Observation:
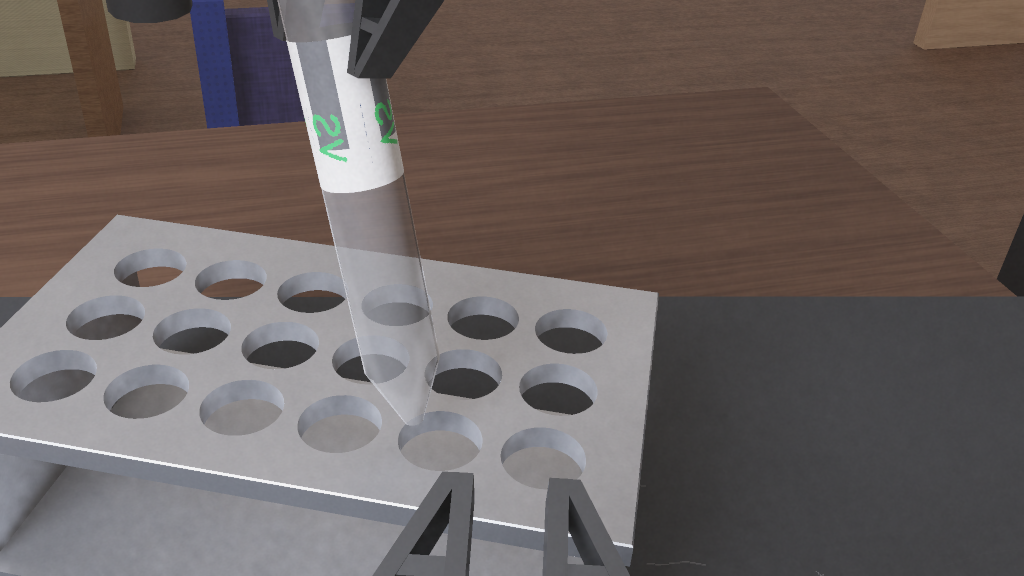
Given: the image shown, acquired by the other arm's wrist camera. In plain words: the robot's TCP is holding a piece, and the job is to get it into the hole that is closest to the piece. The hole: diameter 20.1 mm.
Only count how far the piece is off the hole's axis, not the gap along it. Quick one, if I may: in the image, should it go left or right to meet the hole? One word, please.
right

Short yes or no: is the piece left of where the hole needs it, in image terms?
Yes

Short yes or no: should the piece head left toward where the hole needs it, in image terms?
No

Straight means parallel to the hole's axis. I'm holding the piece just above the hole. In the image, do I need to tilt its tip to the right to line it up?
No

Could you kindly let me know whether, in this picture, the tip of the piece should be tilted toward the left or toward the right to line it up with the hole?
The tip should be tilted toward the left.

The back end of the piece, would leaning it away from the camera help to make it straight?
No

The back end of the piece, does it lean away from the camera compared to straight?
Yes

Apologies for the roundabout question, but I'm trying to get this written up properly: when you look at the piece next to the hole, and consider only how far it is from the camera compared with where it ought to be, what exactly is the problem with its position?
It's too close to the camera

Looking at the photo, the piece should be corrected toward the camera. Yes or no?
No
